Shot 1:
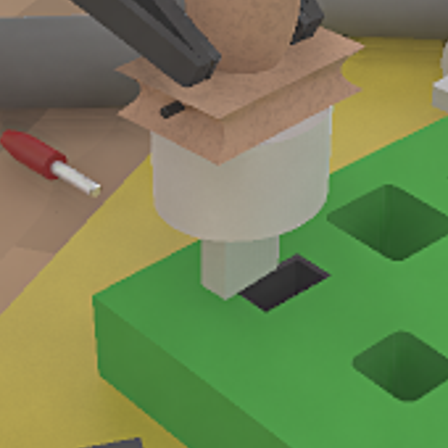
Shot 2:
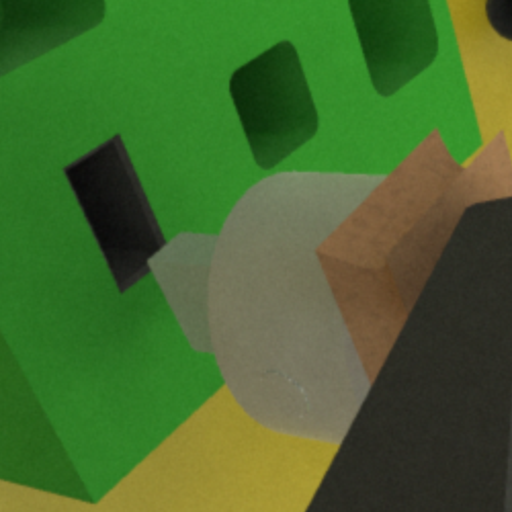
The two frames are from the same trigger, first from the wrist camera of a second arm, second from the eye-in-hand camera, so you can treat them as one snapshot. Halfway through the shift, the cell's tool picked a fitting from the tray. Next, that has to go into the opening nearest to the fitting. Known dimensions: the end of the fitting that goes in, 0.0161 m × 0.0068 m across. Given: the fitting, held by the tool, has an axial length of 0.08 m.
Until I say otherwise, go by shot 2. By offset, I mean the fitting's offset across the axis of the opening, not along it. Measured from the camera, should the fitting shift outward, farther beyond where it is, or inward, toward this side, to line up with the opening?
Inward
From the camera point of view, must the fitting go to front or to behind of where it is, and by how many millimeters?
To front, 7 mm
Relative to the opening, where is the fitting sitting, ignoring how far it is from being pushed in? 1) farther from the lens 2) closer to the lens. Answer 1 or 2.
1
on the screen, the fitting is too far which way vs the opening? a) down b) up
a
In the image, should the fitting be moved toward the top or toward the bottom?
Top
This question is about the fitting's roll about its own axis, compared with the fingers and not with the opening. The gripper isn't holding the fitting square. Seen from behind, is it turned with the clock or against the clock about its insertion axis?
It's turned against the clock.
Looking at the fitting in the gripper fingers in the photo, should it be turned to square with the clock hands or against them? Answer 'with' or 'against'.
with
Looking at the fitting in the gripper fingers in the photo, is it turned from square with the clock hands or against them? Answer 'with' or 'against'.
against
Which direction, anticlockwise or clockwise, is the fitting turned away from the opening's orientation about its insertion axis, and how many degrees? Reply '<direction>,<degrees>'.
anticlockwise,4
